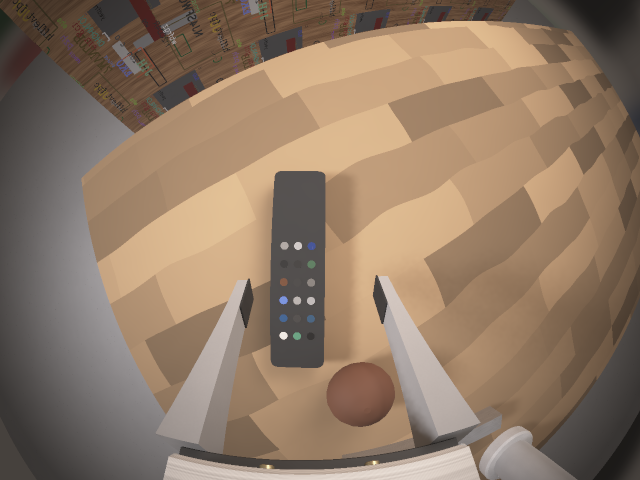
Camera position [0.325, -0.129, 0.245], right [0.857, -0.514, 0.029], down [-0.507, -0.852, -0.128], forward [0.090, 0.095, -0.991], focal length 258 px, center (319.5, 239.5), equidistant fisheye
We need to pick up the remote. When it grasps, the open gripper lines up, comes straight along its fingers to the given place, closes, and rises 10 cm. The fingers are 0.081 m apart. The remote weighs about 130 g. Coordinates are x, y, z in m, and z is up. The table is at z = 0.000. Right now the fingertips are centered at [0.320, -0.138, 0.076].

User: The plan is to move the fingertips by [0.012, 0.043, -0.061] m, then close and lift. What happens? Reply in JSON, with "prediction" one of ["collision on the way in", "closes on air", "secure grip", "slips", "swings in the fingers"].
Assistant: {"prediction": "secure grip"}

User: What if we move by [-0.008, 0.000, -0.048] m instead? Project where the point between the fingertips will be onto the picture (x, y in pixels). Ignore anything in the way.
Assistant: [304, 290]

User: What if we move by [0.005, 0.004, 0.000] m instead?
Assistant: [317, 279]

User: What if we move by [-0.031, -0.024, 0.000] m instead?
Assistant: [292, 342]

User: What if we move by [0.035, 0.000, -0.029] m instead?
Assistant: [352, 262]
